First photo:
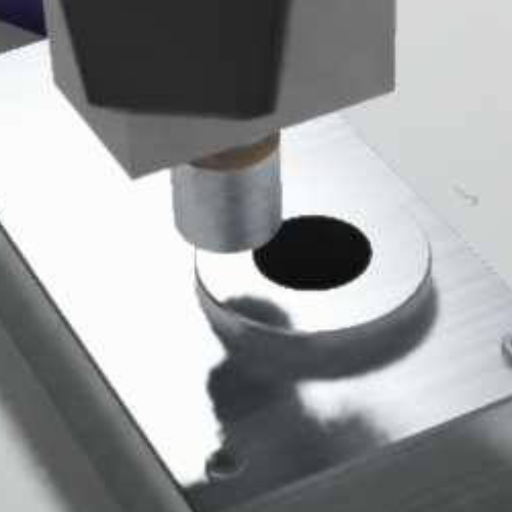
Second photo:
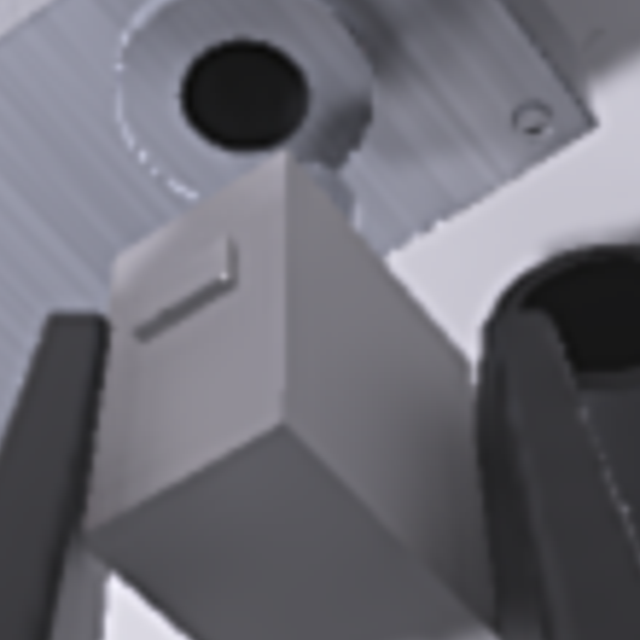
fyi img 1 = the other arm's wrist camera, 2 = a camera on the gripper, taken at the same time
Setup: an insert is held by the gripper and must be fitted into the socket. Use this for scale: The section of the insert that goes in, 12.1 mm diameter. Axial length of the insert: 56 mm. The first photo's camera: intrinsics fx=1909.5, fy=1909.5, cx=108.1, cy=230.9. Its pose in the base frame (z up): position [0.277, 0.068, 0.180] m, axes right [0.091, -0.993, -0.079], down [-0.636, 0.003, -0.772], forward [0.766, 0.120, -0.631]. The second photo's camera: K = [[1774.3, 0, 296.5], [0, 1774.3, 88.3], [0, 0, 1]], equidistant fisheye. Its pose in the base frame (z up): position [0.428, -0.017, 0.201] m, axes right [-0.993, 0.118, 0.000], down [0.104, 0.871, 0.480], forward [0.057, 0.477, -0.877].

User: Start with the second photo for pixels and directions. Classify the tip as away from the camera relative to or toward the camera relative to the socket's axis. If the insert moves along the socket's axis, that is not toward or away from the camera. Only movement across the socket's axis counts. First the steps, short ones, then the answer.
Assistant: The second photo: tip at (297, 208), socket at (244, 97)
The first photo: tip at (228, 221), socket at (311, 252)
Let g be the gap along the axis, d the offset away from the second photo's camera, and s the offset to the right in the second photo
s ≈ 5.7 mm
In the second photo it looks 11.1 mm out along the axis: 0.48 g + 0.87 d - 0.03 s = 11.1
In the first photo it looks 3.6 mm out along the axis: 0.76 g + 0.11 d - 0.64 s = 3.6
Solving: g = 8.3 mm, d = 8.4 mm
=> Away

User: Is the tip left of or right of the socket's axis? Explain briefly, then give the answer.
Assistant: Tip at (297, 208), socket at (244, 97)
Gap along the axis ≈ 8.3 mm
Pushed straight in, it lands at (297, 166)
Its miss has a component of 54.7 px right
Scale that way ≈ 9.53 px/mm
Offset = 54.7 / 9.53 = 5.7 mm
=> Right
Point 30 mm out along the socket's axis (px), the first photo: (308, 31)
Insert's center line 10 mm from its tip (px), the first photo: (224, 148)
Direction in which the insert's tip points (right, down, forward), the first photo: [0.08, 0.77, 0.63]
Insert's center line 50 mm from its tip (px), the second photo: (298, 547)
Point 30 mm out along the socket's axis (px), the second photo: (236, 260)
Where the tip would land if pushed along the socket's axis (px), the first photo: (231, 278)
